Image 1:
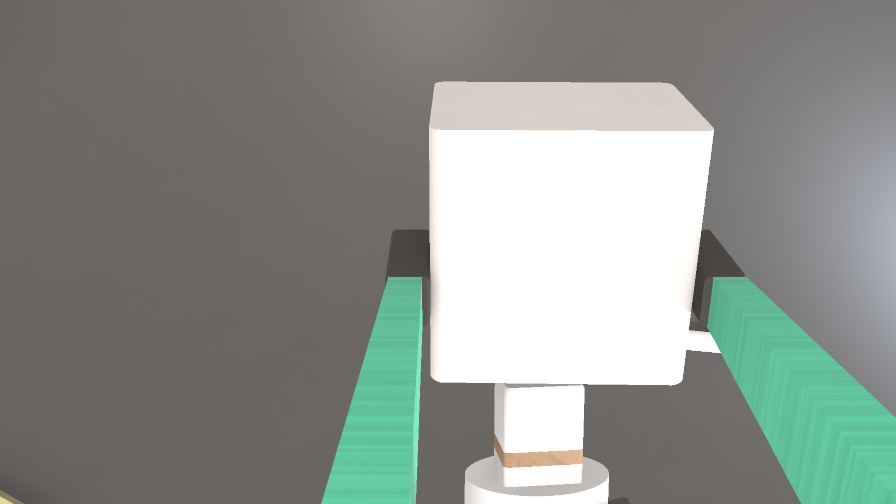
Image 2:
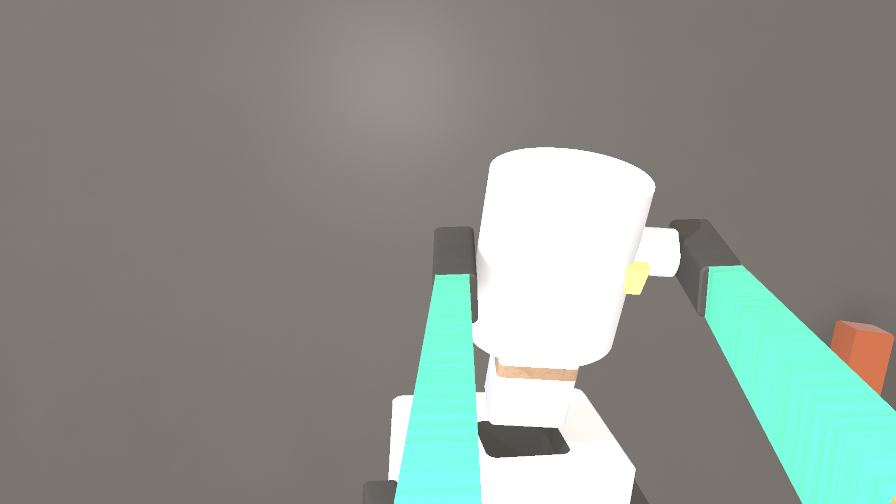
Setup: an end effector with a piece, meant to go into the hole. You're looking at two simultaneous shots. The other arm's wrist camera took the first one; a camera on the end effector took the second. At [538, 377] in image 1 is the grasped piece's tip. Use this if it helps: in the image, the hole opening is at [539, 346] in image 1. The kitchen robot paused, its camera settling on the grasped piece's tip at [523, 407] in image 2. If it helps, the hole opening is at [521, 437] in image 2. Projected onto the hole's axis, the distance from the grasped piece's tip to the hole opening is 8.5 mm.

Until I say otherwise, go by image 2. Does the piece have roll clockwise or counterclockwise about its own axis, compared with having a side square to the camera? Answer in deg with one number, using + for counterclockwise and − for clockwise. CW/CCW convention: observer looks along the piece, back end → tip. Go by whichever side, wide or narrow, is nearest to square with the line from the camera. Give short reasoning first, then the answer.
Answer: Across its tip, its midline runs from [487, 405] to [558, 409]
Square to the camera, that would run from [488, 398] to [558, 415]
So it's rolled about 15° counterclockwise
So: 15
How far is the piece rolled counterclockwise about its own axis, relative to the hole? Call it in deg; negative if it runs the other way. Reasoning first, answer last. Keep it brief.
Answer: Across its tip, its midline runs from [487, 405] to [558, 409]
Matched to the hole, that would run from [488, 408] to [557, 405]
So it's rolled about 8° clockwise
So: -8
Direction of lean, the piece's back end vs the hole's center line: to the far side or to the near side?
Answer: near side
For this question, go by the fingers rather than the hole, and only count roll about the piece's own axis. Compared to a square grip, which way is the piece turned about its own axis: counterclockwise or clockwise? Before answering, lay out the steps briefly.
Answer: Across its tip, its midline runs from [487, 405] to [558, 409]
Square in the fingers, that would run from [487, 404] to [558, 409]
So it's rolled about 2° counterclockwise
So: counterclockwise
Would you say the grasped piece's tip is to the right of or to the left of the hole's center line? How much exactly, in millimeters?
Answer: left, 0.4 mm
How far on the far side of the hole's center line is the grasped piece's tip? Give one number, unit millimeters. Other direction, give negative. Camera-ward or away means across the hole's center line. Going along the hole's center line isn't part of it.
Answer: 0.3
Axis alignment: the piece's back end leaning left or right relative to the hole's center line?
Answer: right
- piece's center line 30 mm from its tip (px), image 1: [536, 495]
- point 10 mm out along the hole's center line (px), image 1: [537, 383]
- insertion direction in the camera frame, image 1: [0.00, -0.92, -0.40]
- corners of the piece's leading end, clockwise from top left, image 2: [485, 386], [554, 390], [562, 428], [489, 424]
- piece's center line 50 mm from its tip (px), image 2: [558, 240]
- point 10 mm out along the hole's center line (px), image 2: [525, 402]
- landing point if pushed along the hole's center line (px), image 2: [520, 436]
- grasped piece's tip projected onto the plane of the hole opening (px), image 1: [540, 346]
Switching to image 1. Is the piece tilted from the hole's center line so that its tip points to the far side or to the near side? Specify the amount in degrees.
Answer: far side, 13°
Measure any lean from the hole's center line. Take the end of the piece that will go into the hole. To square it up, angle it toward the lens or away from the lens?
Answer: Toward the lens
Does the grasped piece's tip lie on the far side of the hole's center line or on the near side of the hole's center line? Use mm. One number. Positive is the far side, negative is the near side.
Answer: 0.4
